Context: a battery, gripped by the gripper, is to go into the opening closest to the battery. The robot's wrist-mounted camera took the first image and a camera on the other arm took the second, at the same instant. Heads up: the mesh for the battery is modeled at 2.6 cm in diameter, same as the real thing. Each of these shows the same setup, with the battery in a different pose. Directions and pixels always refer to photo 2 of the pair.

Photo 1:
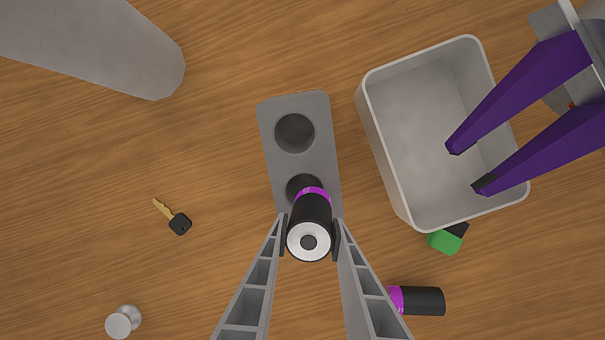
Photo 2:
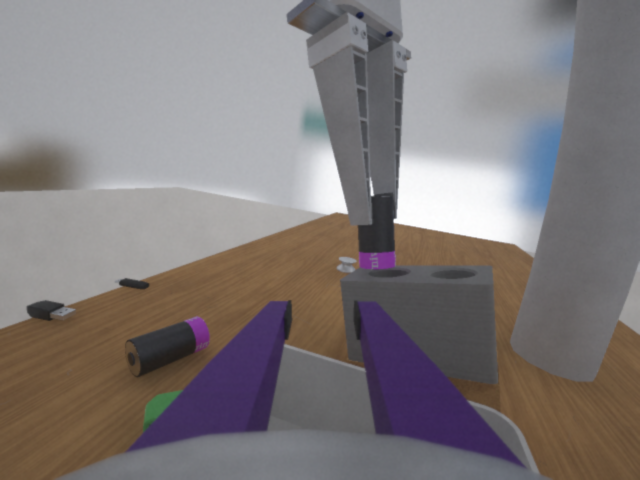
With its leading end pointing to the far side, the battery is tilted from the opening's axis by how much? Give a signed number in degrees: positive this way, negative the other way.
-3
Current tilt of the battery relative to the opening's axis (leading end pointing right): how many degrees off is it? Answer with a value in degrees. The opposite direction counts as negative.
-3
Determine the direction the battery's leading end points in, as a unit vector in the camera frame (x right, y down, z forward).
[0.05, 1.00, 0.07]
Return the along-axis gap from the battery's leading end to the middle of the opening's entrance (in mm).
5.4

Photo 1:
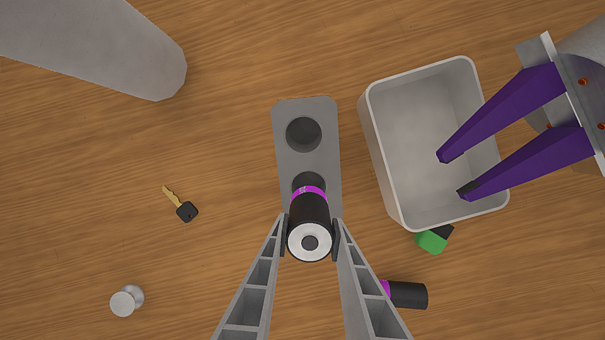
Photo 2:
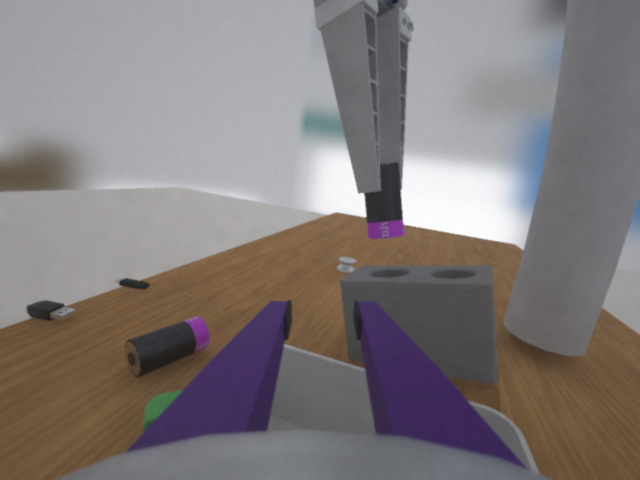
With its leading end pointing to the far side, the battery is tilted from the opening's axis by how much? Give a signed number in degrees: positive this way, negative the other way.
0
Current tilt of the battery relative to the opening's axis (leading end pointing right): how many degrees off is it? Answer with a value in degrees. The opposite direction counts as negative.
0
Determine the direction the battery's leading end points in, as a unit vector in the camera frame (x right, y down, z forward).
[0.11, 0.99, 0.11]
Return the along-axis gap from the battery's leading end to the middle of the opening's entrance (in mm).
26.6

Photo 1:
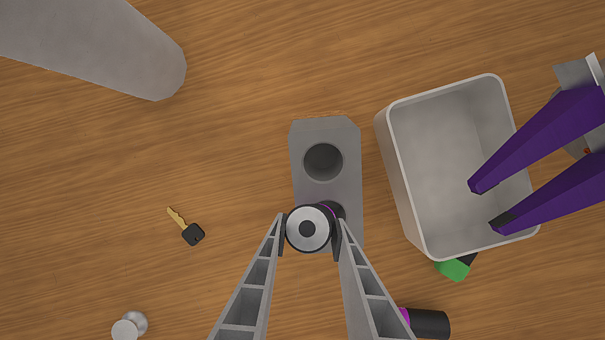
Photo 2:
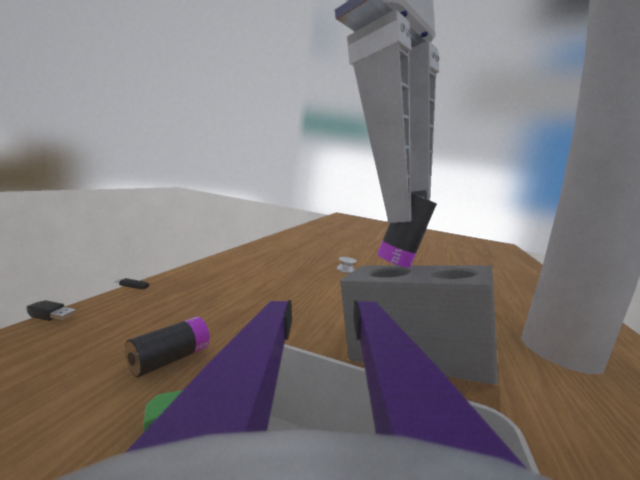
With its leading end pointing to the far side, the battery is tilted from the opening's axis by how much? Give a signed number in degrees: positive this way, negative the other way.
1
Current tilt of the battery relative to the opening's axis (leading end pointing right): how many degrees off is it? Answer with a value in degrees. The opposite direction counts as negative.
-26
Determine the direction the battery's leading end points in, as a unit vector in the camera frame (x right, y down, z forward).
[-0.33, 0.92, 0.20]
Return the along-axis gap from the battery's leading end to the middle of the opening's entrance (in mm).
7.3

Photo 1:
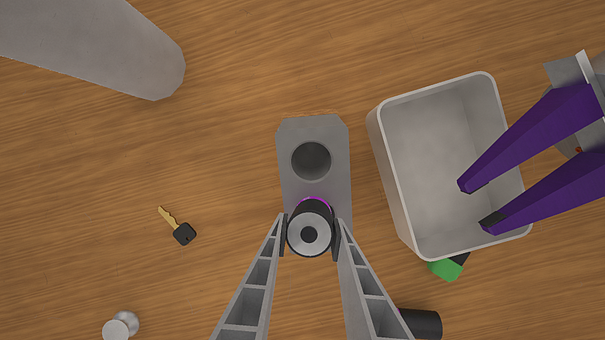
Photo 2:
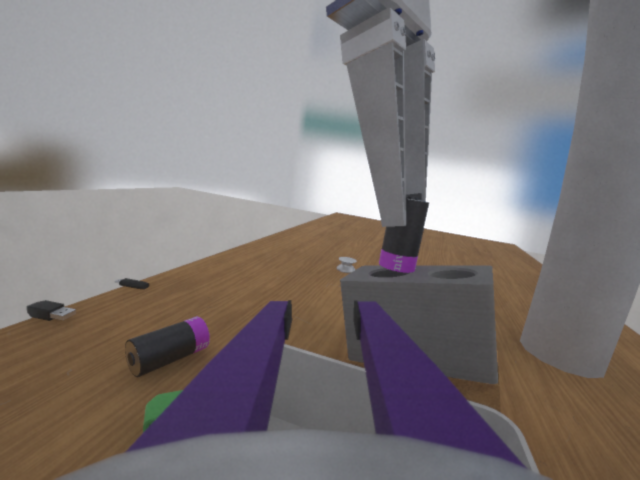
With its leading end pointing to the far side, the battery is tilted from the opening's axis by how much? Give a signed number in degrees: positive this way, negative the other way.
2
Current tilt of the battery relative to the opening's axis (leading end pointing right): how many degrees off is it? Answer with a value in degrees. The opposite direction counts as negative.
-16
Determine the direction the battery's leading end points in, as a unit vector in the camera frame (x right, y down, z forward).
[-0.15, 0.97, 0.20]
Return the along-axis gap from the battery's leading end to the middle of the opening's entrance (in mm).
3.4
